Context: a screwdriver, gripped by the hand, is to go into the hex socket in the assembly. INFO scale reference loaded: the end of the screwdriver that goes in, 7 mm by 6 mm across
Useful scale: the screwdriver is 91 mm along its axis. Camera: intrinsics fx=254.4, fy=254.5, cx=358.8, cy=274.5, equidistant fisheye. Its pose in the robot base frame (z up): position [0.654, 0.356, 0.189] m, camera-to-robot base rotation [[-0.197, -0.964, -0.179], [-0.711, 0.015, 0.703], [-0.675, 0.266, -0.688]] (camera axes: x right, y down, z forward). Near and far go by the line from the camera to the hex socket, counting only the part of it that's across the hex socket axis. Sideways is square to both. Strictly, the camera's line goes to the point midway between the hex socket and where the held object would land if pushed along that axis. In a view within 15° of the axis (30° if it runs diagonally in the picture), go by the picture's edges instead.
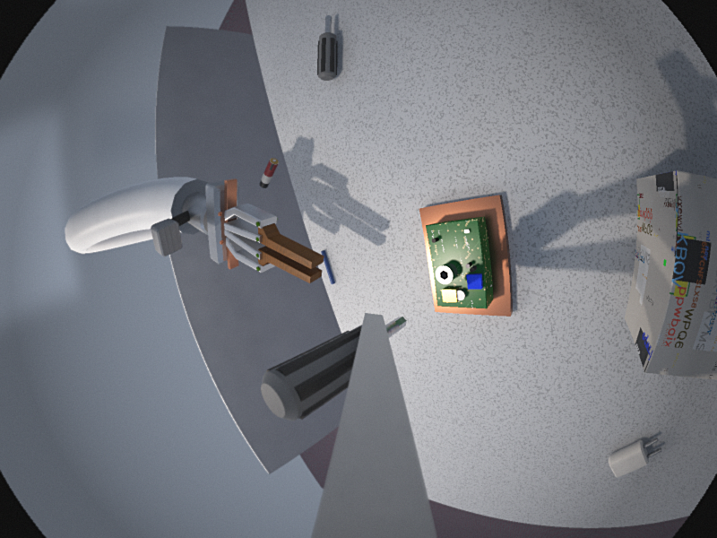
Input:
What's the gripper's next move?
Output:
Swing the screwdriver's back end 9 degrees farther from the camera, pivoting on its tip. Roll it 18 degrees counterclockwise, as seen from its back end. Move the screwdriver 8.8 mm up in the image and 17.0 mm closer to the camera. Then guide it straight in.
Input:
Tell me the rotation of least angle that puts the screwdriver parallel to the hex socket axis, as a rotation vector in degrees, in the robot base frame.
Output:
[-7, -6, 0]
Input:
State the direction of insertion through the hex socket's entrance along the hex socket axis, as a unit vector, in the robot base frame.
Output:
[0.00, 0.00, -1.00]
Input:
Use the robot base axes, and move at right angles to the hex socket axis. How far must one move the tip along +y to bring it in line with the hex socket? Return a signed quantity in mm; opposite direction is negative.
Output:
-9.9
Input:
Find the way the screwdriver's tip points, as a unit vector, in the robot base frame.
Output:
[-0.10, 0.13, -0.99]
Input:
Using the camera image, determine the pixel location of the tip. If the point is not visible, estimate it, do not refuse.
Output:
(402, 321)
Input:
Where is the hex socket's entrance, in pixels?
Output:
(444, 275)
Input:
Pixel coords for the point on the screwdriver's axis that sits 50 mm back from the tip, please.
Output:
(348, 356)
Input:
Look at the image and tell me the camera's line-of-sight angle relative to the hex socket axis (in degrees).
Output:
29 degrees
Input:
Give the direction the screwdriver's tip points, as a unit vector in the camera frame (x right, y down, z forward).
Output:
[0.60, -0.16, 0.79]
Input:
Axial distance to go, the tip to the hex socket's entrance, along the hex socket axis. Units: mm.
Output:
41.8 mm
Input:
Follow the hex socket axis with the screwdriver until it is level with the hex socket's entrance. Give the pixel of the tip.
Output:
(434, 297)
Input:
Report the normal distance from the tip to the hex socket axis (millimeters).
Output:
19.2 mm
